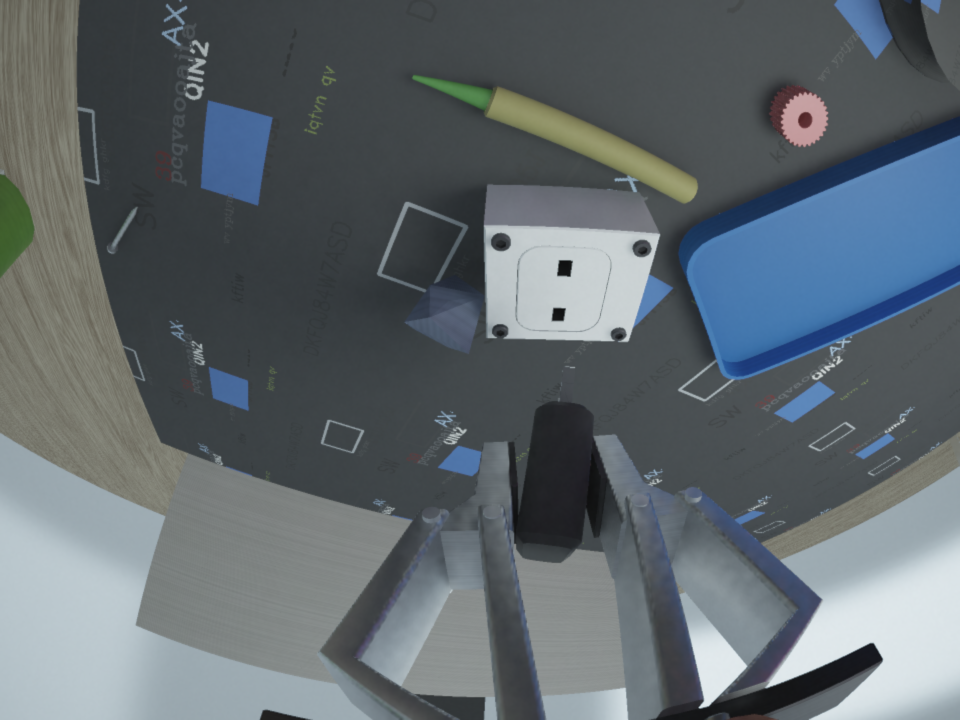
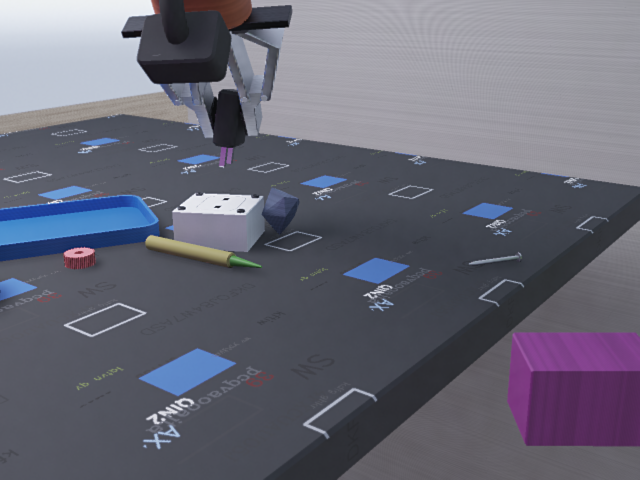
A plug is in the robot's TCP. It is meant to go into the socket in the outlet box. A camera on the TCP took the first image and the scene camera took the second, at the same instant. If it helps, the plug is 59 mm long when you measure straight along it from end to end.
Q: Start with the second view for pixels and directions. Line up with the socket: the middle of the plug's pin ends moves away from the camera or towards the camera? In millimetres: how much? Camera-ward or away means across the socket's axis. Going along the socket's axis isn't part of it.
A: towards, 22.1 mm

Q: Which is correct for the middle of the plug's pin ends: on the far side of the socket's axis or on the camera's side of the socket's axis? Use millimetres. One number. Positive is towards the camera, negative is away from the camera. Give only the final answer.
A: -22.1

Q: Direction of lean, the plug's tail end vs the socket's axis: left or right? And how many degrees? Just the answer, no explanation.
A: right, 10°

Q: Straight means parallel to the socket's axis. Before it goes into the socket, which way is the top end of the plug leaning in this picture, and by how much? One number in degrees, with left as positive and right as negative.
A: -10°

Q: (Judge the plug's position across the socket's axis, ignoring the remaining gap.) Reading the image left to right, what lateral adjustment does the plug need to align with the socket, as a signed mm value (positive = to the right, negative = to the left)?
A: -4.8 mm

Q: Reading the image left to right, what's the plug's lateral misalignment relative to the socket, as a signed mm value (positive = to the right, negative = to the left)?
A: +4.8 mm

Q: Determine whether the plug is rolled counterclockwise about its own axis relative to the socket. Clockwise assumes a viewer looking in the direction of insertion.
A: yes

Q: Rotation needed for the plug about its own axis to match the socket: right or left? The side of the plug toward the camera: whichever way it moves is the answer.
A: left
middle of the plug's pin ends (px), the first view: [565, 387]
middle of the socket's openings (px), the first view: [561, 292]
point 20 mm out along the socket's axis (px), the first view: [566, 333]
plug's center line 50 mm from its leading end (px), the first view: [548, 525]
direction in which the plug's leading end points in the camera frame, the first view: [0.19, -0.83, 0.52]
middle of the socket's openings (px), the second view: [221, 203]
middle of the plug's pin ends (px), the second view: [225, 165]
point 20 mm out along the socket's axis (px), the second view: [220, 178]
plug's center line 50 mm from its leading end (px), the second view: [233, 102]
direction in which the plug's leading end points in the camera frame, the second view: [-0.15, 0.96, 0.22]
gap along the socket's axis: 25.1 mm
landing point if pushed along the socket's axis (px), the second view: [227, 195]
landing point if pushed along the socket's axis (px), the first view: [561, 335]
